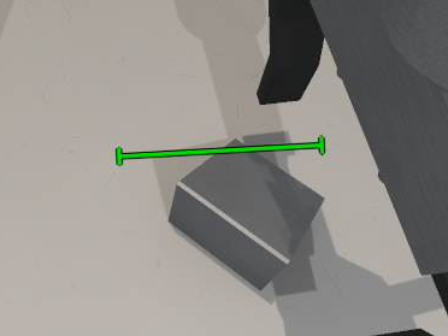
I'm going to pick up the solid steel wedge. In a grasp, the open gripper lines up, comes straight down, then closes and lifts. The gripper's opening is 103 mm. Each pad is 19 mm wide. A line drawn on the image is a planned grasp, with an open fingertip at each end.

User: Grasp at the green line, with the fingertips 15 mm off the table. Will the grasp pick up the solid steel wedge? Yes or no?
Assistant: No
